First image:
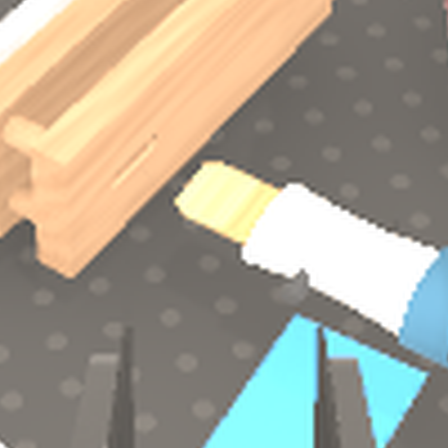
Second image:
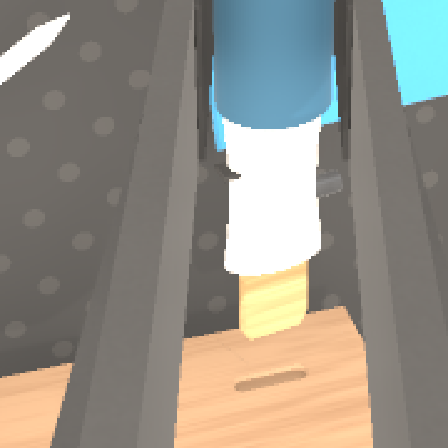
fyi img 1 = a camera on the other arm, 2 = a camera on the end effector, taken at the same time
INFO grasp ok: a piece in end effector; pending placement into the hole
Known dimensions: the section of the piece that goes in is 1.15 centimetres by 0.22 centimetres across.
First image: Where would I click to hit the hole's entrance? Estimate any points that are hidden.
(134, 160)
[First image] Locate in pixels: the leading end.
(192, 183)
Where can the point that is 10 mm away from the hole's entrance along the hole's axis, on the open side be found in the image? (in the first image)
(184, 187)
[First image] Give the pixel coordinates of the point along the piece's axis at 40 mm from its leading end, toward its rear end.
(409, 287)
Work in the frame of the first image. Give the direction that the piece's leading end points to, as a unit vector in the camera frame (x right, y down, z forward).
[-0.84, -0.43, 0.34]
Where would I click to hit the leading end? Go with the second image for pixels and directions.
(273, 328)
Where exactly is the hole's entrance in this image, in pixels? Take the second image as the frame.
(270, 378)
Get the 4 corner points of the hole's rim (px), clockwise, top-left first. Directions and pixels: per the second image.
(234, 380), (301, 365), (306, 375), (238, 390)
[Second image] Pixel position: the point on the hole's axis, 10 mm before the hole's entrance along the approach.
(270, 328)
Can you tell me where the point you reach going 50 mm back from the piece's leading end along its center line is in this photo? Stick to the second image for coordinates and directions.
(273, 56)
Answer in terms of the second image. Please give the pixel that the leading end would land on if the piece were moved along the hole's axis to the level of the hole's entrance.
(273, 385)
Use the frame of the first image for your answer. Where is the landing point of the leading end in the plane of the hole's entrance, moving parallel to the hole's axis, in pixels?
(134, 153)
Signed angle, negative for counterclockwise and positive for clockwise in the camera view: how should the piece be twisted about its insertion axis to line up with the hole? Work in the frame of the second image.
8°
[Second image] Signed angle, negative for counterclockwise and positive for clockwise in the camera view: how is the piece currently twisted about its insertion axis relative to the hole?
-8°
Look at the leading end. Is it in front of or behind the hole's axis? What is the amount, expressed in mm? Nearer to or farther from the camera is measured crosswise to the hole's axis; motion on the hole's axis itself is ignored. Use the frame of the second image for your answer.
in front, 1.7 mm
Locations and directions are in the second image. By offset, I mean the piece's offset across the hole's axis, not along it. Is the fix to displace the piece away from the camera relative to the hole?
Yes
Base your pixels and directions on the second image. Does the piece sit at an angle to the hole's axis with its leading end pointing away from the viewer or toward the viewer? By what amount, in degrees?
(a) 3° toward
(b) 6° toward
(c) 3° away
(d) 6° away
c
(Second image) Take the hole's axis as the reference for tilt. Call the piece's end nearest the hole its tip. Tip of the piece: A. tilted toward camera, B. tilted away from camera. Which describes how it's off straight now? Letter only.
B
